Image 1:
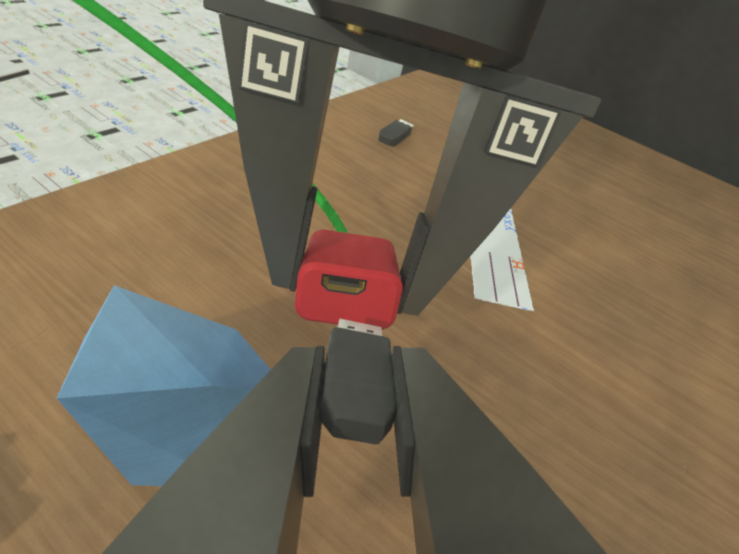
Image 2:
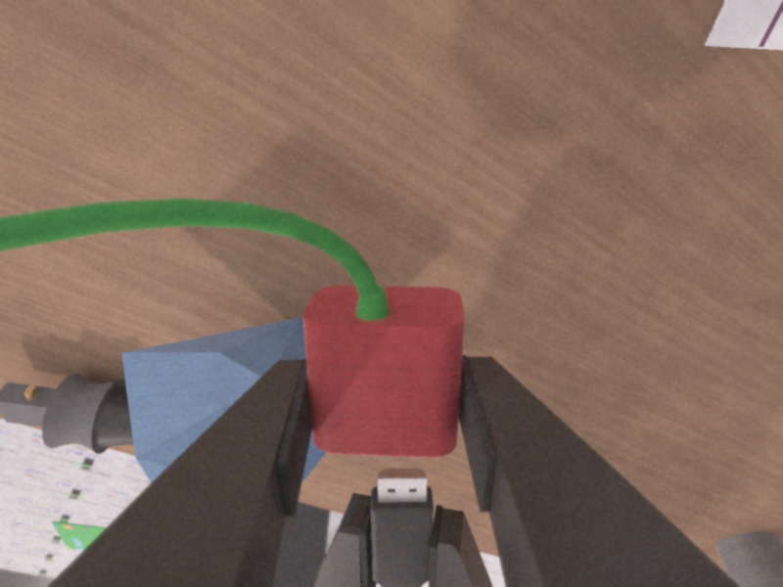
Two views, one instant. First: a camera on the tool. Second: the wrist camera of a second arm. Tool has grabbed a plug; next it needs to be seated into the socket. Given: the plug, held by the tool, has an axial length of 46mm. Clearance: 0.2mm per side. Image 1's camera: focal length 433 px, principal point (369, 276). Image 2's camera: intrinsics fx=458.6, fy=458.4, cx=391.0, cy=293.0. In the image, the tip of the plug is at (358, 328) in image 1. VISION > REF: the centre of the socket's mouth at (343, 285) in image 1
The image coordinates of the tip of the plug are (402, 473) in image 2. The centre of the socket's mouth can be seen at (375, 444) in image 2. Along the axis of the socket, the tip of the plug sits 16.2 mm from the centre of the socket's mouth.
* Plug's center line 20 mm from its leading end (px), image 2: (401, 523)
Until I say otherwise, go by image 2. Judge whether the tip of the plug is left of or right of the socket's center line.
Right
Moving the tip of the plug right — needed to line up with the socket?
No
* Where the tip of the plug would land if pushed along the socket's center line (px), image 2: (402, 427)
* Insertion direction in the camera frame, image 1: [-0.02, -0.41, 0.91]
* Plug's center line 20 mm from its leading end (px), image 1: (358, 365)
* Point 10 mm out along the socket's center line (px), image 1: (342, 298)
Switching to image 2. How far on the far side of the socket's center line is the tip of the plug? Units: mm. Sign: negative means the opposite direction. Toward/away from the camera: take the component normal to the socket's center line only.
+6.5
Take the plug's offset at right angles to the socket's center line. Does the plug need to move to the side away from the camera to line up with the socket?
No
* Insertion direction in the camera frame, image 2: [0.00, -0.93, -0.38]
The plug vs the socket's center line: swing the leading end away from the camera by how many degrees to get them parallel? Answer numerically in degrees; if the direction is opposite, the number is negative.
0.0
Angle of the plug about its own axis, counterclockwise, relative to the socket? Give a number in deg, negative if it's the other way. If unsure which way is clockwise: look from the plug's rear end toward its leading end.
-4.4
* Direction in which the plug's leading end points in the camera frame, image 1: [-0.02, -0.41, 0.91]
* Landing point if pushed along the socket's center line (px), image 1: (359, 304)
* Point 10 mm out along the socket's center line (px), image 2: (376, 473)
